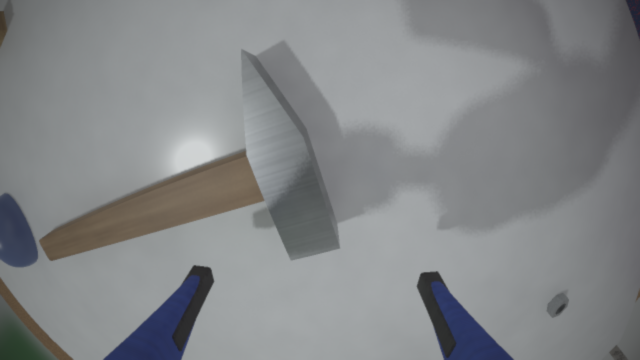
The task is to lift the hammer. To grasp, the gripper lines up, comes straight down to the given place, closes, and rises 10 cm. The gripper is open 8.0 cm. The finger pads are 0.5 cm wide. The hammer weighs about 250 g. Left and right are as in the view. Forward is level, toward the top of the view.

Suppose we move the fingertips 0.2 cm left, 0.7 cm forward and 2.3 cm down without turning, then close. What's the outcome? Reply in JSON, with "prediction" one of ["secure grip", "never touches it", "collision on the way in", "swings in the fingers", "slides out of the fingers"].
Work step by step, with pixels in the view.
Open fingertips: (222, 230) and (400, 235)
Their height above the table: 0.9 cm
Way in: clear.
The fingers overlap it by 1.1 cm from their tips.
Width at the pads: 2.2 cm
Once gripped, the pads press on it about 10° from head-on.
Weight: about 250 g
Center of mass: (255, 181), 3.4 cm horizontally from the middle of where it's gripped
The pads can hold that.
Answer: {"prediction": "secure grip"}

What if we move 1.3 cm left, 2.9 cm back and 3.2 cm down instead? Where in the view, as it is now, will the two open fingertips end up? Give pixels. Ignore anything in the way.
(220, 276) and (366, 283)

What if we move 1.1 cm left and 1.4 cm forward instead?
(180, 243) and (396, 253)

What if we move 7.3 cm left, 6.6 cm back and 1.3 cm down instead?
(142, 326) and (259, 349)
